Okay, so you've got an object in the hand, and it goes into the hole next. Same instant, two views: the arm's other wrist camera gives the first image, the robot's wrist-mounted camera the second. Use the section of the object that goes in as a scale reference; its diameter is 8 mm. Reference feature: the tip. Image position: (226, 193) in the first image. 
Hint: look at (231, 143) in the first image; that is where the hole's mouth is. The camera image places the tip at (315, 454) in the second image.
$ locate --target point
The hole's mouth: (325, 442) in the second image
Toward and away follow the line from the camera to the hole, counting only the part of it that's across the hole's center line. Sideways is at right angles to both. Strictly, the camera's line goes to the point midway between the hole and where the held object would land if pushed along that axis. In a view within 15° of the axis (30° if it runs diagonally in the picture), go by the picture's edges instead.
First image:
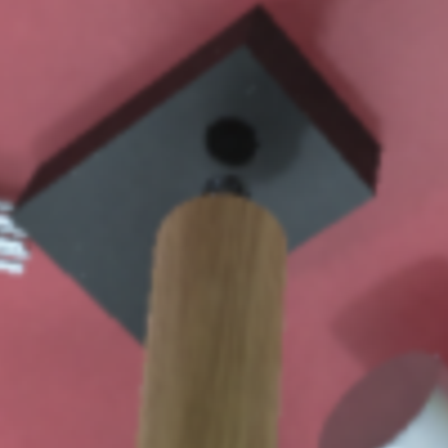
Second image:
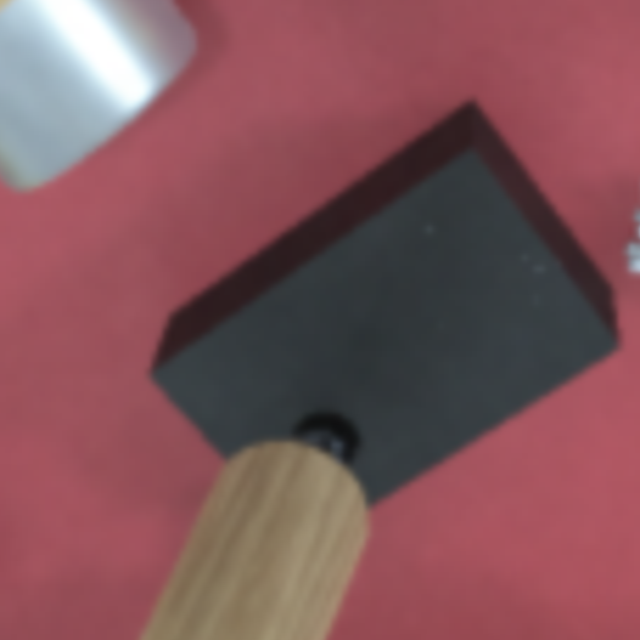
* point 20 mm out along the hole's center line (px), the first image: (212, 198)
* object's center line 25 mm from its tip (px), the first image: (220, 277)
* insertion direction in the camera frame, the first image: [0.00, -0.55, 0.83]
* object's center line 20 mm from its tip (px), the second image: (284, 525)
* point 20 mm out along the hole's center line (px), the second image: (314, 516)
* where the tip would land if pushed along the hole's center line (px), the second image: (322, 417)
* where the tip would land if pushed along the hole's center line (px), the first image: (235, 164)

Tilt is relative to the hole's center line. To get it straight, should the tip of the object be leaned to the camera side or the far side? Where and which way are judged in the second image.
Lean it 2° to the camera side.

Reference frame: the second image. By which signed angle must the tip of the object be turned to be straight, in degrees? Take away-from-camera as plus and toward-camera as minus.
-2°

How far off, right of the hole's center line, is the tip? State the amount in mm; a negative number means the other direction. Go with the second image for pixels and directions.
-1.1

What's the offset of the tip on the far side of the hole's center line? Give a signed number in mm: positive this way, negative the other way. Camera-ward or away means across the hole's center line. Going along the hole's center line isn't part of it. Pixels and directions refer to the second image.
-4.0

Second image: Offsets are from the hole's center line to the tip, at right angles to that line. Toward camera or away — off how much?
4.0 mm toward the camera.

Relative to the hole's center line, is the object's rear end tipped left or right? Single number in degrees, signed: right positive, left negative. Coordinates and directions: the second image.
-7

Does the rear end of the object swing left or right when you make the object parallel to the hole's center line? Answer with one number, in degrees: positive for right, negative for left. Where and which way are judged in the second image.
7
